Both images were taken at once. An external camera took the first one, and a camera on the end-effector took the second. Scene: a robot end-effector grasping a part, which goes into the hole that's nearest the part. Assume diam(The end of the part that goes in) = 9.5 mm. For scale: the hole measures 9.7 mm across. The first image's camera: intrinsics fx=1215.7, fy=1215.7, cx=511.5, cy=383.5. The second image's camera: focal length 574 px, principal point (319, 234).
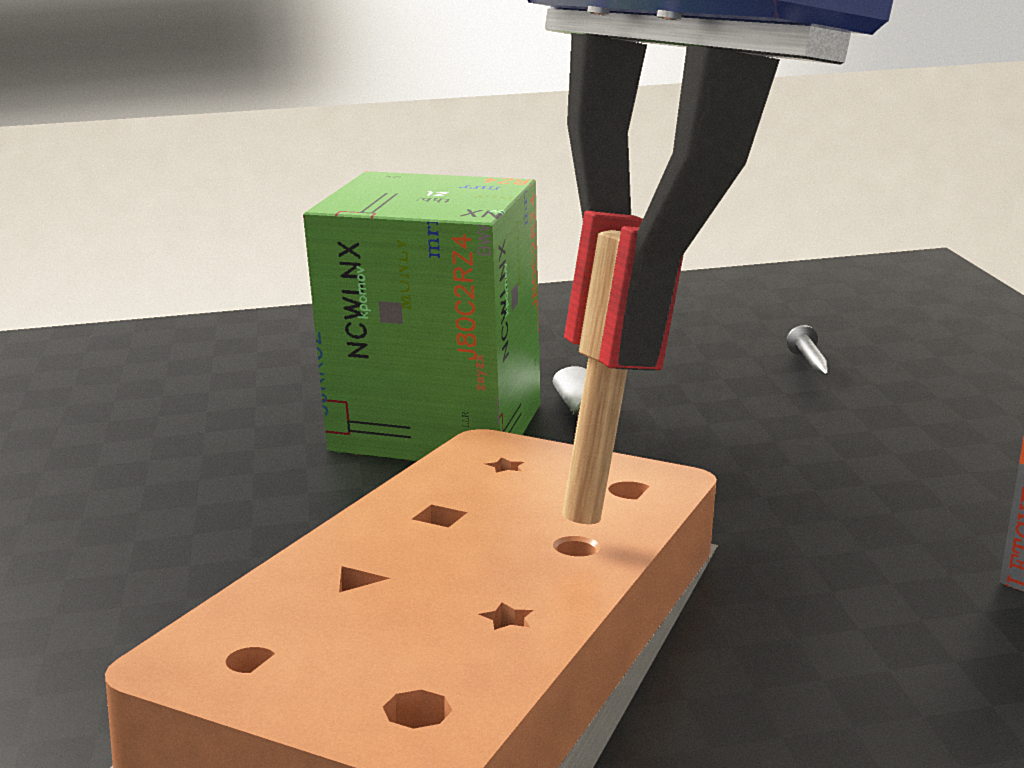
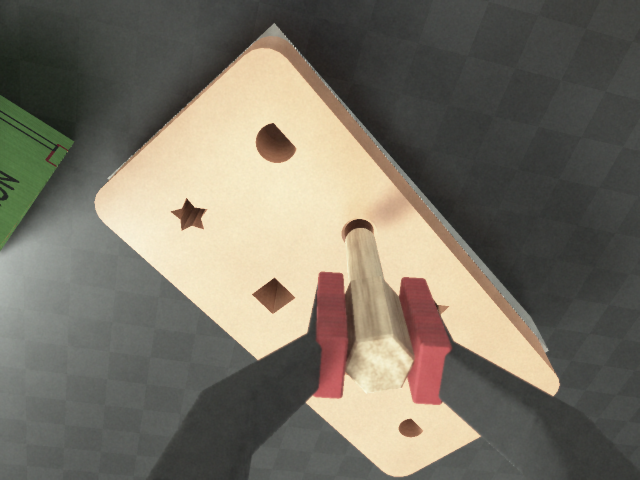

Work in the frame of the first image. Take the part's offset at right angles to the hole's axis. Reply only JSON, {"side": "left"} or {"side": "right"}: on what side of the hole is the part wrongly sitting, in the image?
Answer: {"side": "right"}

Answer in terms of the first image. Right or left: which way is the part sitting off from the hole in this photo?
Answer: right

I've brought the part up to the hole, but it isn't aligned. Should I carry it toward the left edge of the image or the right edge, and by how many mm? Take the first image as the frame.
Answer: The left edge, 0.8 mm

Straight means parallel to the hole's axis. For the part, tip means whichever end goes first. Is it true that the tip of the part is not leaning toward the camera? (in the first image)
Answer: No

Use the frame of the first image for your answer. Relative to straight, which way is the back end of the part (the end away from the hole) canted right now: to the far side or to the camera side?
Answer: Far side

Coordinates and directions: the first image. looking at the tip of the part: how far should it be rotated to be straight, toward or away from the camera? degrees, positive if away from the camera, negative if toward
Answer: +2.9°

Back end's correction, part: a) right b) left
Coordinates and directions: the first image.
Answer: b

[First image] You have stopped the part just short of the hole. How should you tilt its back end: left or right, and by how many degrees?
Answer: Left, 6.6°

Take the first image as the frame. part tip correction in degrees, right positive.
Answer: 6.6
